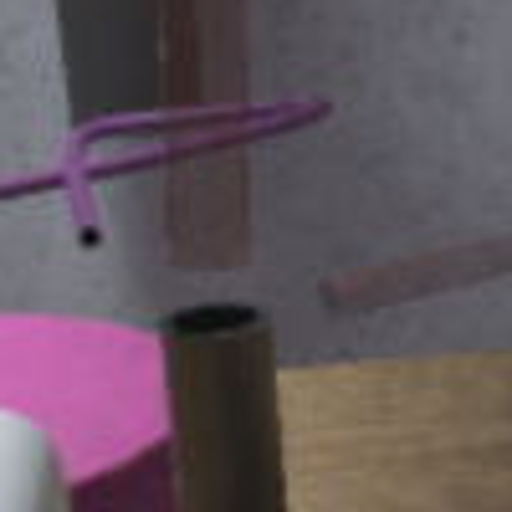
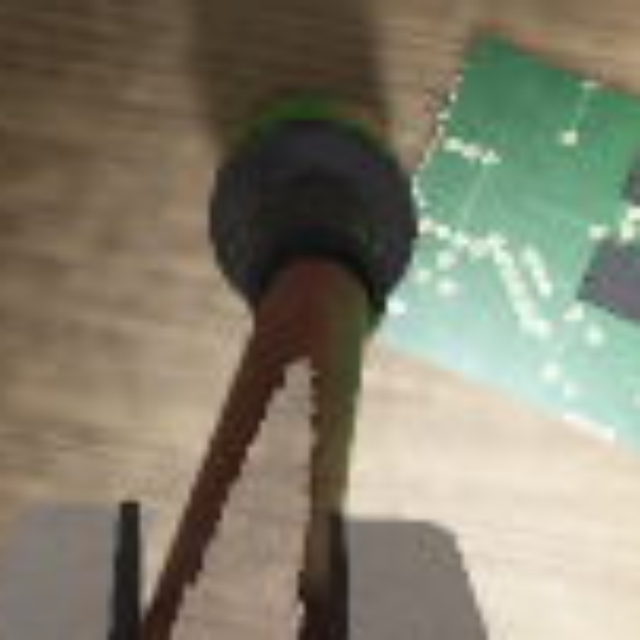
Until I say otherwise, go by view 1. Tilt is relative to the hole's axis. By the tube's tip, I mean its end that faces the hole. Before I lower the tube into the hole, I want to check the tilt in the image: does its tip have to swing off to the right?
Yes
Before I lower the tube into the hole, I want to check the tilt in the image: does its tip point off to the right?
No
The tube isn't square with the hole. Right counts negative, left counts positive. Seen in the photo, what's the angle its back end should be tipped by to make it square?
4°
